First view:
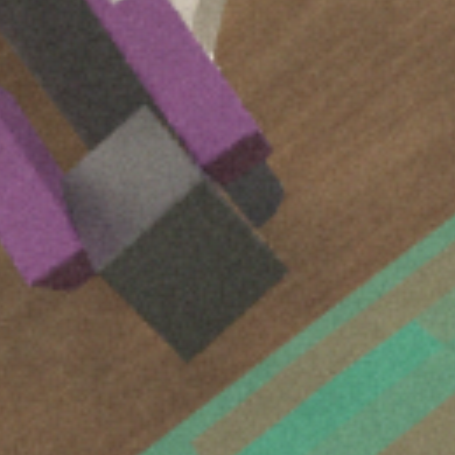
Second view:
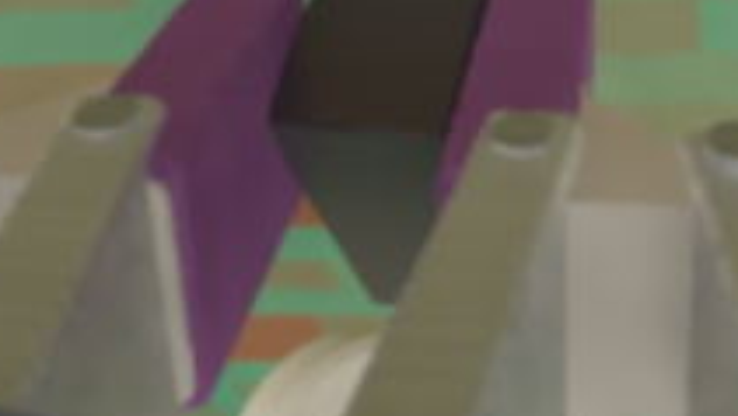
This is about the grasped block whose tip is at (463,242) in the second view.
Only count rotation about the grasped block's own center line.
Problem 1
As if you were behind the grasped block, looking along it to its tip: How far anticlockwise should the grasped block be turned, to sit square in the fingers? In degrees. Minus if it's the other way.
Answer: 6
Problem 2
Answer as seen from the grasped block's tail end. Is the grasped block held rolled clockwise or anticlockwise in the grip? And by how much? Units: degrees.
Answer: 6 deg clockwise
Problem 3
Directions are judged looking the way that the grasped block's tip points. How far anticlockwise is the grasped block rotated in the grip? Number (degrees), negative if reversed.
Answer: -6
